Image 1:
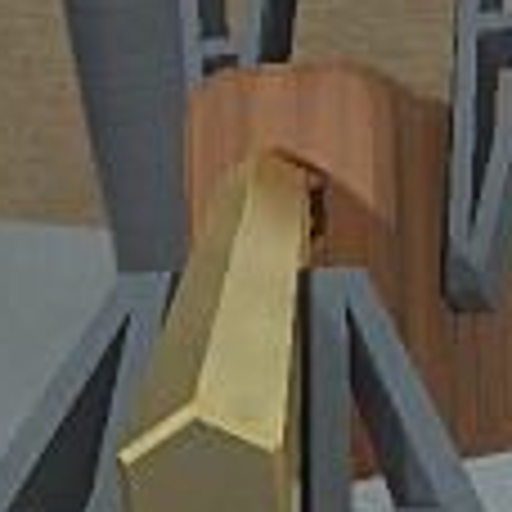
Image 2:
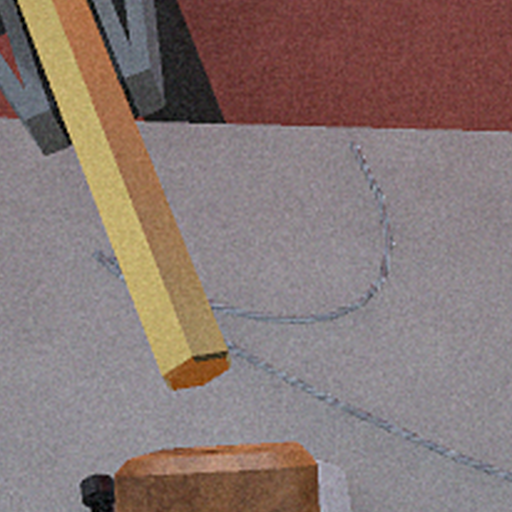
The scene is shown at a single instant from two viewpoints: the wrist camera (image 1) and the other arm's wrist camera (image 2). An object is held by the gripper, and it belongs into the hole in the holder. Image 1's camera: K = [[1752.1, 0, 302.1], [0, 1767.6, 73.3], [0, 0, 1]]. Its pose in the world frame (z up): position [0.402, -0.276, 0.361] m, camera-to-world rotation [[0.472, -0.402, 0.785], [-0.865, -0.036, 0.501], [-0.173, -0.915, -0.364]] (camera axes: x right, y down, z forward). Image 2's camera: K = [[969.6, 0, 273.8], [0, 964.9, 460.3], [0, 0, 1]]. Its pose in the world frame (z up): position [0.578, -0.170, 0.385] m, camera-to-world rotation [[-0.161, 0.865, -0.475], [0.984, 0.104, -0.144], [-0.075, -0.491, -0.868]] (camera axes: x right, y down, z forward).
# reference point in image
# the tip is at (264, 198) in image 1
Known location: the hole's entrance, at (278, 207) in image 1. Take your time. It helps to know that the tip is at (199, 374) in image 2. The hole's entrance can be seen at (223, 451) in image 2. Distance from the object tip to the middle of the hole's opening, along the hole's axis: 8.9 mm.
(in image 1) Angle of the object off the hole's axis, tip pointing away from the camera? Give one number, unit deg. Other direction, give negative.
23
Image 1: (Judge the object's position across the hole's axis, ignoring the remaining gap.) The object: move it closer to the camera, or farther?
Farther
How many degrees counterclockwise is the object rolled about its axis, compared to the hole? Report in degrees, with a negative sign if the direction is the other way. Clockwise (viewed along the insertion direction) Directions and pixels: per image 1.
1
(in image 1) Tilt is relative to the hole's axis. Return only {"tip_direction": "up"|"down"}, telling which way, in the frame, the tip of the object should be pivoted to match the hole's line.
{"tip_direction": "down"}
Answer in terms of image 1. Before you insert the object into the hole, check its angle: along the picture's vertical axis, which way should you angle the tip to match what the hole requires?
Down
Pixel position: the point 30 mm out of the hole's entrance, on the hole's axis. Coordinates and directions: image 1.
(139, 177)
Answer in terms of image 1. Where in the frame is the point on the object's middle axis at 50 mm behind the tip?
(233, 353)
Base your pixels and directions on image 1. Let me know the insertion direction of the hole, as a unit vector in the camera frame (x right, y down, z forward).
[0.35, 0.15, 0.92]
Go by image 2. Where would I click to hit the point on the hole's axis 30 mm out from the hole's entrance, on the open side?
(207, 185)
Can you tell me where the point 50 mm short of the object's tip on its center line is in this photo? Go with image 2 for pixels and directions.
(62, 27)
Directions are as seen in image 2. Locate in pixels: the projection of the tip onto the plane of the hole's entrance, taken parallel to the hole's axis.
(204, 452)
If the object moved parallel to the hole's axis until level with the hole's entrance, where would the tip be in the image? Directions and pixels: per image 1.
(300, 206)
